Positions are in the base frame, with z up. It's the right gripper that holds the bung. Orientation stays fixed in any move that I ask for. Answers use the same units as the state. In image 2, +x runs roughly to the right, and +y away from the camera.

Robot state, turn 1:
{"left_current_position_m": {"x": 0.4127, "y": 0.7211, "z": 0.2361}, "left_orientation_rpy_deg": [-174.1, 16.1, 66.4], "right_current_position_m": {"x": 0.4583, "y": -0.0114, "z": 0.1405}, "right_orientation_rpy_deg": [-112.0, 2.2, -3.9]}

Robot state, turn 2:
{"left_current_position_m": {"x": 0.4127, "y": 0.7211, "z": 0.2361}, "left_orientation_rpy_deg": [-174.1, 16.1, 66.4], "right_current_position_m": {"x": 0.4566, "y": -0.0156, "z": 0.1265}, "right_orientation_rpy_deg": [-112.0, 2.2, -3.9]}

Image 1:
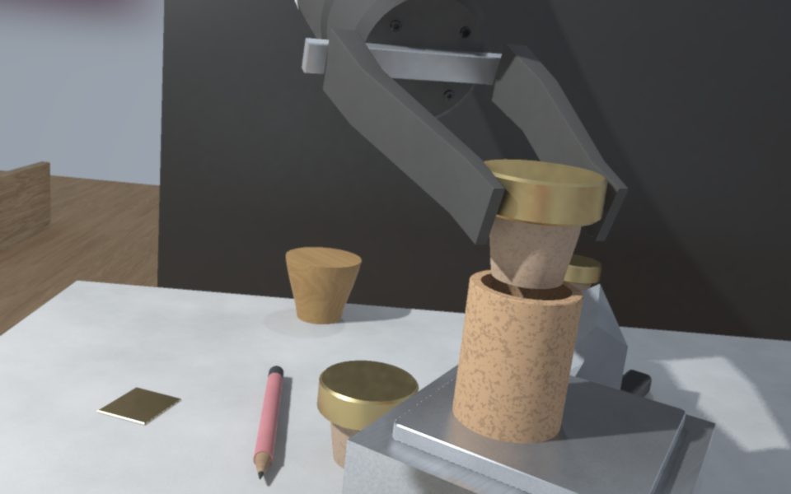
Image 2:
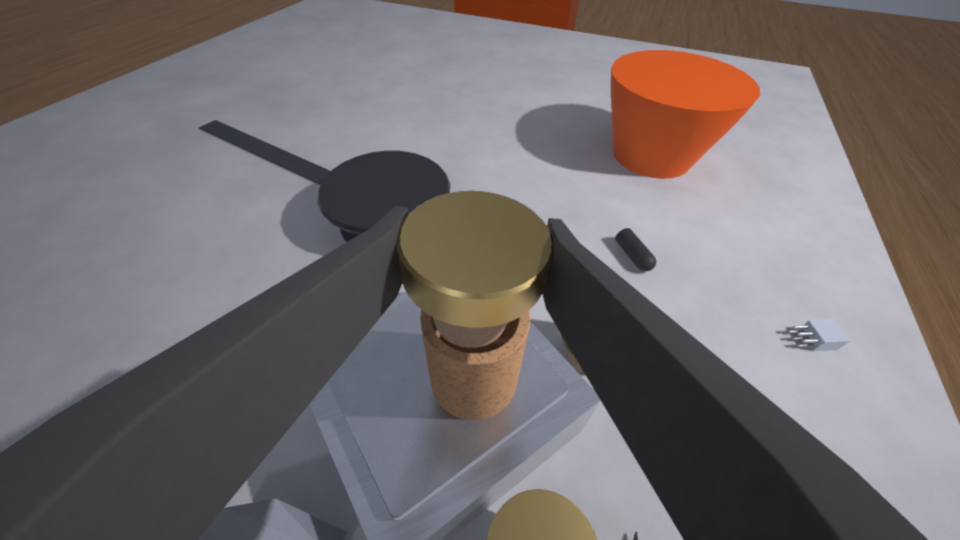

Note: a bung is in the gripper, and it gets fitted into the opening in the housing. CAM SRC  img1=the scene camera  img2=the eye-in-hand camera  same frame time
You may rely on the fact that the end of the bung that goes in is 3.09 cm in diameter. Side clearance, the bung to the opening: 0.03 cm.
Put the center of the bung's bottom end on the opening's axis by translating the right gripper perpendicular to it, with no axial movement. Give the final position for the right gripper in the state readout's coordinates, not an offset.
{"x": 0.4584, "y": -0.0129, "z": 0.1265}

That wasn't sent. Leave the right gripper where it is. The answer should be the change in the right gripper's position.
{"x": 0.0000, "y": 0.0000, "z": 0.0000}

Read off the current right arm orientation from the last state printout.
[-112.0, 2.2, -3.9]
